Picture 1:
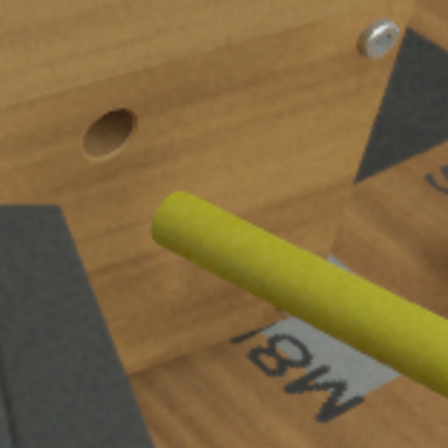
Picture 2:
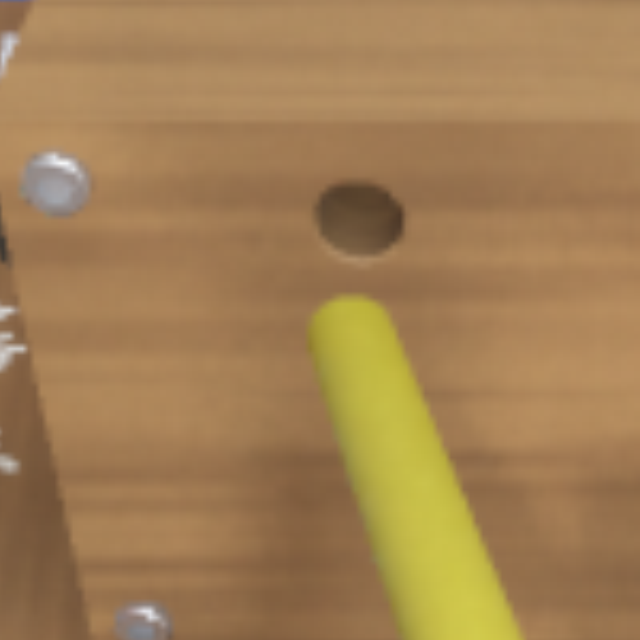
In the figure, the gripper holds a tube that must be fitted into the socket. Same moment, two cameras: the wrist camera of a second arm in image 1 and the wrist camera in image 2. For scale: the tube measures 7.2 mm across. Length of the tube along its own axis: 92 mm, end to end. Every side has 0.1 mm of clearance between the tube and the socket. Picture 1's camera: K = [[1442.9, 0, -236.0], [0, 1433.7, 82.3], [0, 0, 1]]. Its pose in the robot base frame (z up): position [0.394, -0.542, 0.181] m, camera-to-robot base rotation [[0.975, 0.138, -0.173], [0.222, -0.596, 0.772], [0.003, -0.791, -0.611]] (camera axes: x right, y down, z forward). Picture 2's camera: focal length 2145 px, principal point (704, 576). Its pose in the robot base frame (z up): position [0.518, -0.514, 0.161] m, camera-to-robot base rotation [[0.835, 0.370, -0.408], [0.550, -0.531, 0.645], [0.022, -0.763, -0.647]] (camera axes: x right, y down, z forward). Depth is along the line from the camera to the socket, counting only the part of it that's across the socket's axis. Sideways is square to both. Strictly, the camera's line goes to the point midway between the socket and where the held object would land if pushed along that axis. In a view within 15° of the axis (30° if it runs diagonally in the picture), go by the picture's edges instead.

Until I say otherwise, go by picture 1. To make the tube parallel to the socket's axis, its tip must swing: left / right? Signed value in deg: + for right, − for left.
17

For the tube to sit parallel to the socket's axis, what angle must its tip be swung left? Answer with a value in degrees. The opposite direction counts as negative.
-17

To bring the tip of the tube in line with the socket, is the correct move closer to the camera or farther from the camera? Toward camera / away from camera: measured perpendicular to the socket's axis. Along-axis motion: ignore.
Closer

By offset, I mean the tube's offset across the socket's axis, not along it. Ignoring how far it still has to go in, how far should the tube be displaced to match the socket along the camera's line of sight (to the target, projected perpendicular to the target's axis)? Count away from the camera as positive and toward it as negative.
-2.2 mm
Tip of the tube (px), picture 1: (171, 217)
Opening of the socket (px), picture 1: (110, 135)
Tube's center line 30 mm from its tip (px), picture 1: (396, 333)
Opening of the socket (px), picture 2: (359, 223)
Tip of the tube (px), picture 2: (350, 337)
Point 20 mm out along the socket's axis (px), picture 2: (338, 354)
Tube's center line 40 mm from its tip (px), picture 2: (434, 567)
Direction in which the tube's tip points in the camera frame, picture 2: [-0.28, -0.48, 0.83]
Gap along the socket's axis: 13.6 mm
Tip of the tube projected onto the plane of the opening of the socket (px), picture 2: (363, 249)
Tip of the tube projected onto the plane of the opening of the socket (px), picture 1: (108, 150)
